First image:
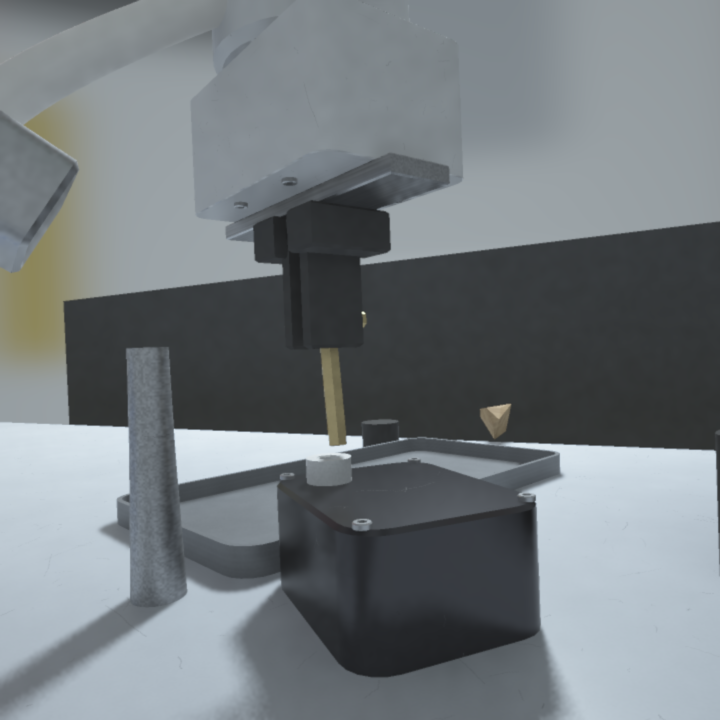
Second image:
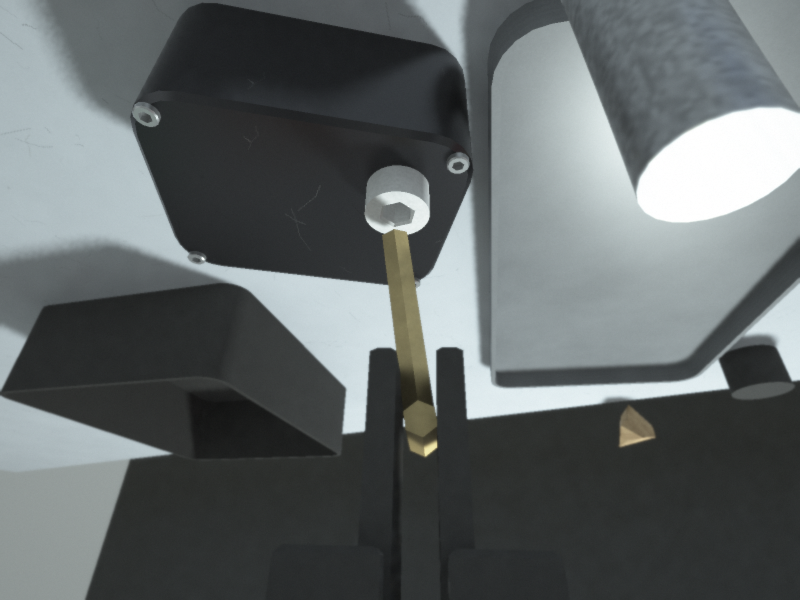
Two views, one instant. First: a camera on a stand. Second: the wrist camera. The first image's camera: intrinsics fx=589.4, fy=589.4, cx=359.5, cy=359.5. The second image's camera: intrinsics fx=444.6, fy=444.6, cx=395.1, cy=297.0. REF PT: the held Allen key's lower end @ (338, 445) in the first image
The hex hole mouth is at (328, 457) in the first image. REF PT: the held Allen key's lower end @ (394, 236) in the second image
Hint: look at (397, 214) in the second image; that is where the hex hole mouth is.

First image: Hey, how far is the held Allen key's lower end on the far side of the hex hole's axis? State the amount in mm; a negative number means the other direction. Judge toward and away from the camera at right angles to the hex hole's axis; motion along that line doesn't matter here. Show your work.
The first image: tip at (338, 445), hex hole at (328, 457)
The second image: tip at (394, 236), hex hole at (397, 214)
Let g be the gap along the axis, d the offset away from the first image's camera, and s the offset to the right in the first image
s ≈ 3.6 mm
In the first image it looks 3.8 mm out along the axis: 0.98 g + 0.17 d = 3.8
In the second image it looks -0.4 mm across the axis (right is positive): 0.87 d - 0.48 s = -0.4
Solving: g = 3.6 mm, d = 1.5 mm
=> 1.5

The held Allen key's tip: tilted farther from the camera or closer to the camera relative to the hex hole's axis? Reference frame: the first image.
Closer

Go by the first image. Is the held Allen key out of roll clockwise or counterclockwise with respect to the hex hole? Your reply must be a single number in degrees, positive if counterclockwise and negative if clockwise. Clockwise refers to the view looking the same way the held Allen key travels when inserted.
14

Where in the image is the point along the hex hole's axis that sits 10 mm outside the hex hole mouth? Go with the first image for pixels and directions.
(327, 428)

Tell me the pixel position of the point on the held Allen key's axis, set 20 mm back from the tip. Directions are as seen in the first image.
(332, 389)

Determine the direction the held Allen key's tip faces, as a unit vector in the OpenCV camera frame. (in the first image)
[0.10, 0.99, -0.11]

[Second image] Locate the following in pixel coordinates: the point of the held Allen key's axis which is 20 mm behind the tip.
(404, 307)

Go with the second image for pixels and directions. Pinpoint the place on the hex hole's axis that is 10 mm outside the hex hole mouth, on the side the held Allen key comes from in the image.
(396, 247)

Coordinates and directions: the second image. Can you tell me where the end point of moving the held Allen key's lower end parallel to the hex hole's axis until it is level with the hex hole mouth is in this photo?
(395, 225)

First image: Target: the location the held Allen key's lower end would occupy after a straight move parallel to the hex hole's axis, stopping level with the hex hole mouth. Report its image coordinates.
(338, 455)
